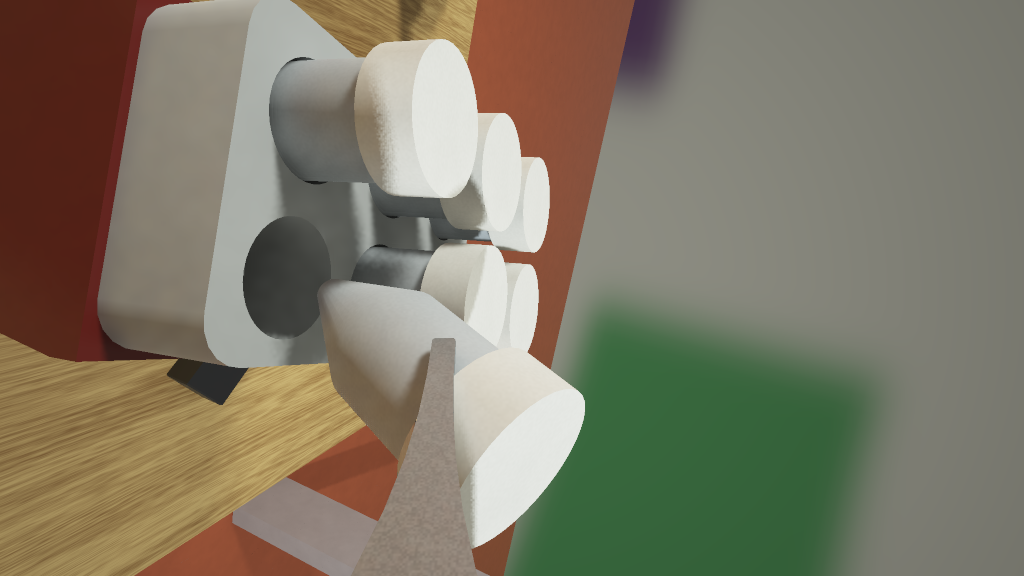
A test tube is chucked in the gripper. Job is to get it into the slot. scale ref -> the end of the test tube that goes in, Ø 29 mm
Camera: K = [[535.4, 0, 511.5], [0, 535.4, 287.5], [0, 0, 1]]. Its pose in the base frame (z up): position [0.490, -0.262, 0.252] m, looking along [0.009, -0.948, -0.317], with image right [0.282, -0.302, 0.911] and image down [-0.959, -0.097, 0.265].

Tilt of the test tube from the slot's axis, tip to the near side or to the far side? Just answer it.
far side

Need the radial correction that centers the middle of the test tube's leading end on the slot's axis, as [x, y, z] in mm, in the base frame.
[2.2, 3.4, -0.4]

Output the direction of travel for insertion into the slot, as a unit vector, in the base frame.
[-0.18, 0.00, -0.98]

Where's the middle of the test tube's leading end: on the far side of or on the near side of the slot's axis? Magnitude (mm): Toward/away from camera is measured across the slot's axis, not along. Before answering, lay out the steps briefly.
Tip at (330, 291), slot at (291, 278)
Gap along the axis ≈ 9.3 mm
Pushed straight in, it lands at (299, 288)
Its miss has a component of 9.3 px to the far side
Scale that way ≈ 2.77 px/mm
Offset = 9.3 / 2.77 = 3.4 mm
So: far side, 3.4 mm

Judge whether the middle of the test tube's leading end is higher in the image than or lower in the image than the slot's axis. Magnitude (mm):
lower, 2.3 mm

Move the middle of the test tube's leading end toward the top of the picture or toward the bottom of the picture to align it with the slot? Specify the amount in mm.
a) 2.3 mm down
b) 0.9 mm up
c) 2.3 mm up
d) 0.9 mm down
c

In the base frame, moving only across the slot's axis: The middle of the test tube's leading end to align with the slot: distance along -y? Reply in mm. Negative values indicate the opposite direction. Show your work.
Move toward the bottom of the picture ≈ -2.3 mm, along [-0.98, -0.03, 0.18]
Move to the far side ≈ -3.4 mm, along [0.03, -1.00, -0.01]
y: -2.3 × -0.03 + -3.4 × -1.0 = 3.5 mm
So: -3.5

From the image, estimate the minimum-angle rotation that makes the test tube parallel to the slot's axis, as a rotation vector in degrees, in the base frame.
[15, 25, -3]
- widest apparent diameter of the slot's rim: 124 px
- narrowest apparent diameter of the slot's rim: 87 px
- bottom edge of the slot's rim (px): (284, 339)
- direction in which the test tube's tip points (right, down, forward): [-0.69, -0.47, 0.54]
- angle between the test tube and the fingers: 42°
